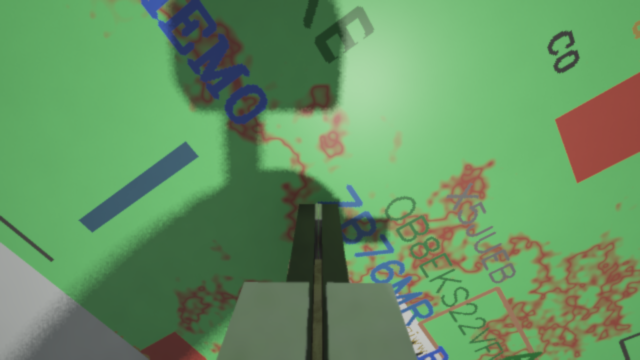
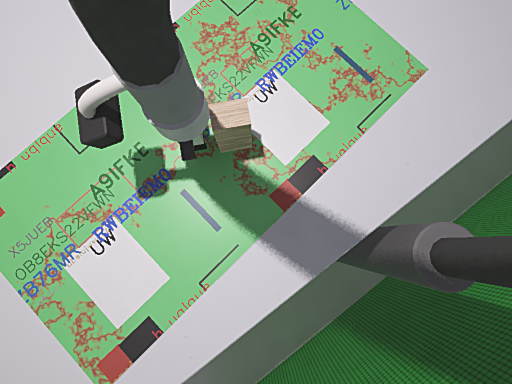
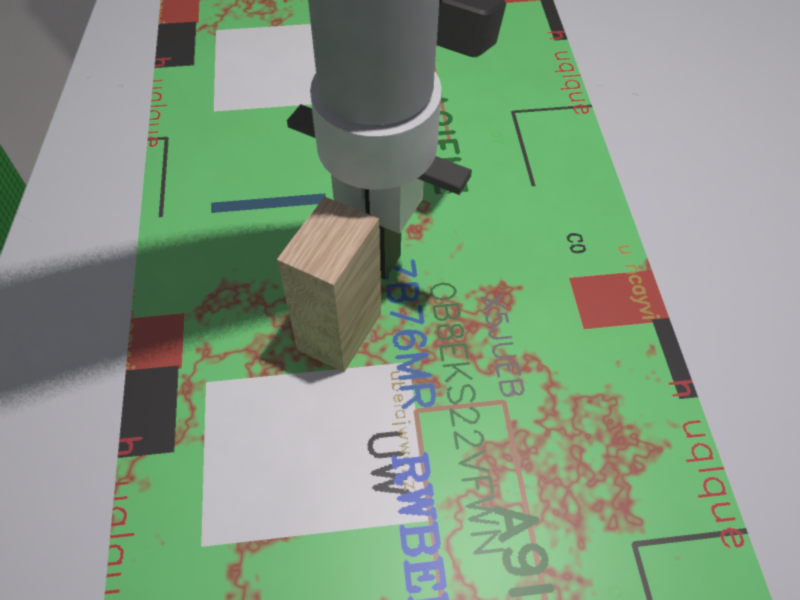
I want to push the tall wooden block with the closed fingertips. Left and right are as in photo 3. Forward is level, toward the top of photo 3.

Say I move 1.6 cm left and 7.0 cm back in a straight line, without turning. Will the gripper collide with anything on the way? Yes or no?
Yes
